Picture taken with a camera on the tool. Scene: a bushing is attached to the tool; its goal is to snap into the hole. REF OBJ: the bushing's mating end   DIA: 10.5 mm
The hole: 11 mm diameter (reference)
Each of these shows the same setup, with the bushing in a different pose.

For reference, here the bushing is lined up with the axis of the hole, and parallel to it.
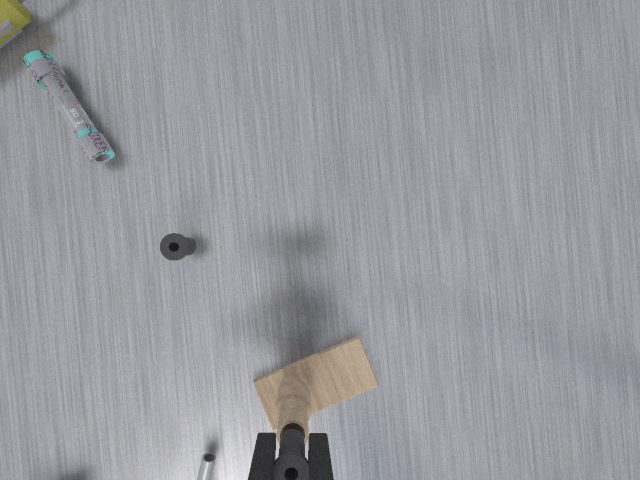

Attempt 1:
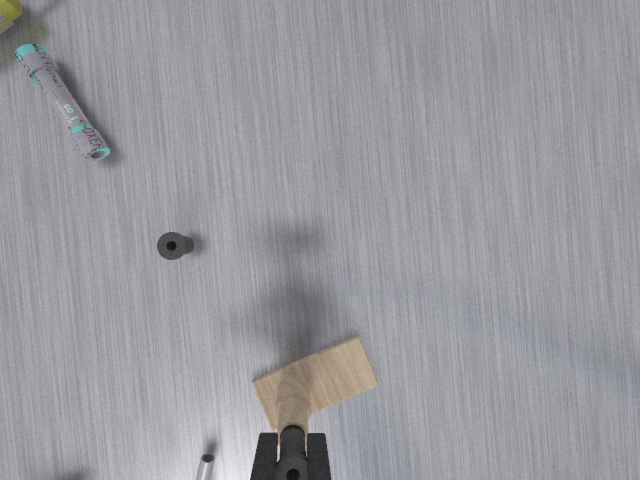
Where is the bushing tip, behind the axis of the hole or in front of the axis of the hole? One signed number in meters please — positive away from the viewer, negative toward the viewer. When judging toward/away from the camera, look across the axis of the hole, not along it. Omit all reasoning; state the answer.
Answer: -0.0001

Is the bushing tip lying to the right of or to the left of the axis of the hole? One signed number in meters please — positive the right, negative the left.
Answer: 0.0000

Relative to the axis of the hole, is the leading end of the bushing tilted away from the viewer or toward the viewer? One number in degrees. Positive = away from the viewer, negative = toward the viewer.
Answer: -2
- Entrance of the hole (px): (292, 437)
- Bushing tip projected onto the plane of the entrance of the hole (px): (292, 436)

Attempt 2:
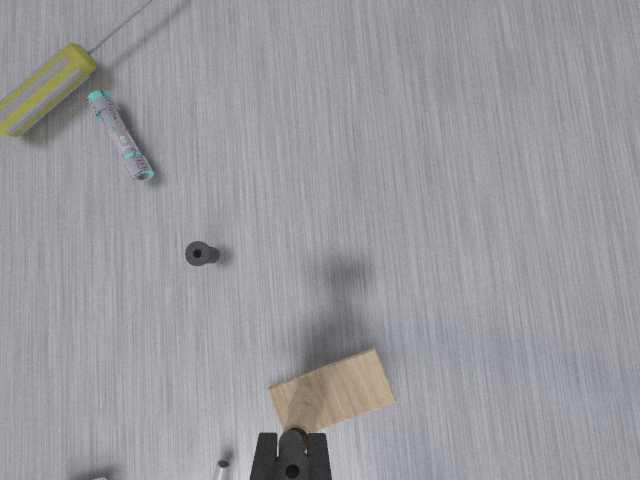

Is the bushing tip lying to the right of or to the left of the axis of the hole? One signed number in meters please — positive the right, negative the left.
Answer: -0.0020
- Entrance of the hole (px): (296, 440)
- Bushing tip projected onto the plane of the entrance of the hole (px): (292, 439)

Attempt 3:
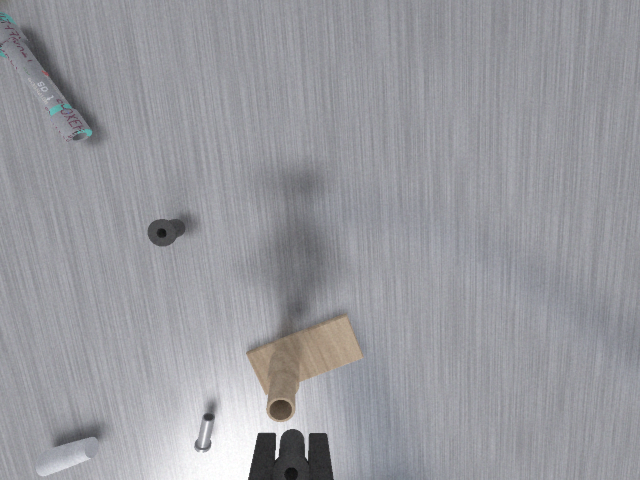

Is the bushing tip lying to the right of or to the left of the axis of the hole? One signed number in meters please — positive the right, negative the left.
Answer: 0.0060

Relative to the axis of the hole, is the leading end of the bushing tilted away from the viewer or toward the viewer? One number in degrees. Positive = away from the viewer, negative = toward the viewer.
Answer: 10
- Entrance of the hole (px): (280, 409)
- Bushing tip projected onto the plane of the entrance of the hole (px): (293, 410)

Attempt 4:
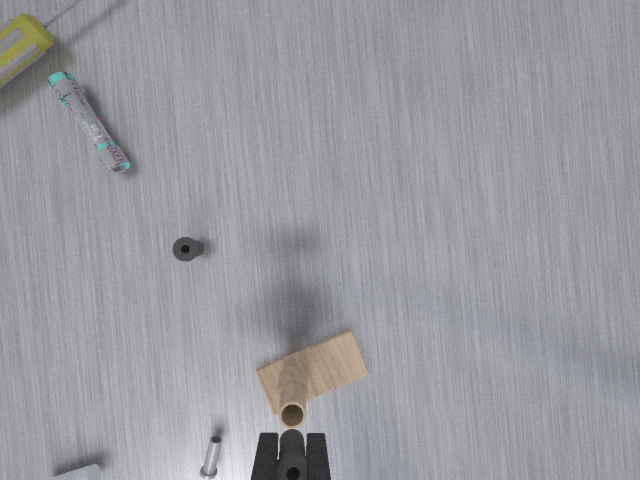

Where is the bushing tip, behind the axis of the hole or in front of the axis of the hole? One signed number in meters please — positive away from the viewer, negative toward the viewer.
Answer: -0.0016

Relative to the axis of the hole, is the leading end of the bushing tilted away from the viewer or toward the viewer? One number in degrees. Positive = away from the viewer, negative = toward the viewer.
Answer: 0
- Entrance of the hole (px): (292, 415)
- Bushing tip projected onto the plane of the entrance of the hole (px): (292, 412)

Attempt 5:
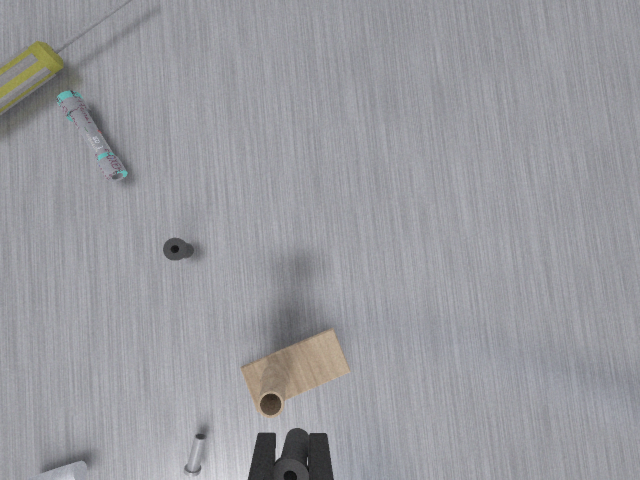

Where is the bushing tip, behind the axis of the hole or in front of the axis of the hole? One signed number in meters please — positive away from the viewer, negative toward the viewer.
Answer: 0.0004

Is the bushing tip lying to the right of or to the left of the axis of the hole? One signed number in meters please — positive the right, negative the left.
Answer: 0.0143

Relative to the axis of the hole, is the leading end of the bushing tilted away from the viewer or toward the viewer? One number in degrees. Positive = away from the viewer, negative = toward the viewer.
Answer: -10
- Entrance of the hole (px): (270, 404)
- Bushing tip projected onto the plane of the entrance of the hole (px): (298, 407)

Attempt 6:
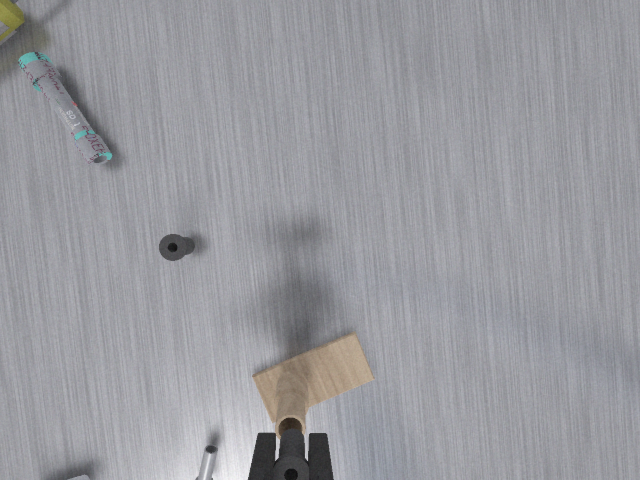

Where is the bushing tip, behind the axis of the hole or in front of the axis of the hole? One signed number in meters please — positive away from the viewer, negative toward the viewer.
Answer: -0.0011

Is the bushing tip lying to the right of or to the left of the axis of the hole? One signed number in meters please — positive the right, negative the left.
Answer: 0.0011

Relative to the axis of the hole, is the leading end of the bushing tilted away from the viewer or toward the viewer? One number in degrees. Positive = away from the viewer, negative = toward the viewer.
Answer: 0
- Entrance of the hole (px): (290, 429)
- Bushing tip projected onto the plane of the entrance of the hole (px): (292, 426)

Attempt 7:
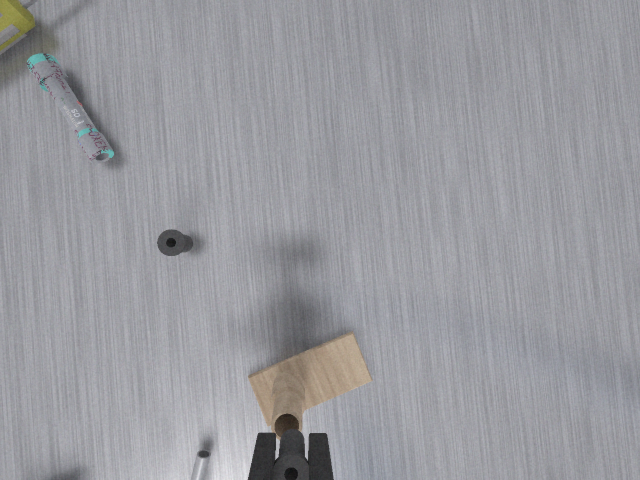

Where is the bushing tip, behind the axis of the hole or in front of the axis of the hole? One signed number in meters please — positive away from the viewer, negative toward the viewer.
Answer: 0.0031

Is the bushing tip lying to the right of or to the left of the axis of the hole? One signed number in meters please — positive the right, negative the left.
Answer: 0.0027

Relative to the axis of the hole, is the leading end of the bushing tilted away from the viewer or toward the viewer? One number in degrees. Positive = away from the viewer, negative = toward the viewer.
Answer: -2
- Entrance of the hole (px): (286, 426)
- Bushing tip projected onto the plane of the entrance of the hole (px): (292, 433)
